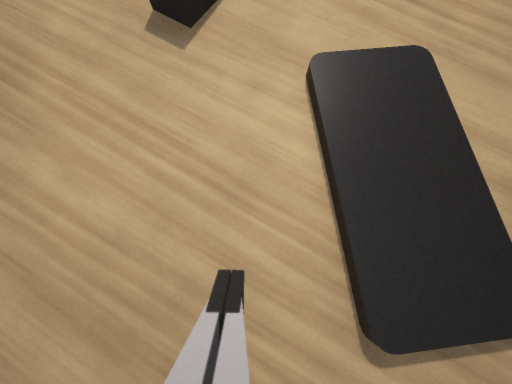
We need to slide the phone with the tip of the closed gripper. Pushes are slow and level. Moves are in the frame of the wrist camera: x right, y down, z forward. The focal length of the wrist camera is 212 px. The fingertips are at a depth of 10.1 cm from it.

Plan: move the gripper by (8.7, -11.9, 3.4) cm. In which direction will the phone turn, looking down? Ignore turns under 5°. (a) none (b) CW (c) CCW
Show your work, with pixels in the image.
The push goes from (231, 289) to (374, 77).
In the image, it goes mostly up.
The center of mass is at (400, 171).
The push's line passes left of the center of mass.
Pushing up, left of the center of mass, turns it clockwise.
Answer: b
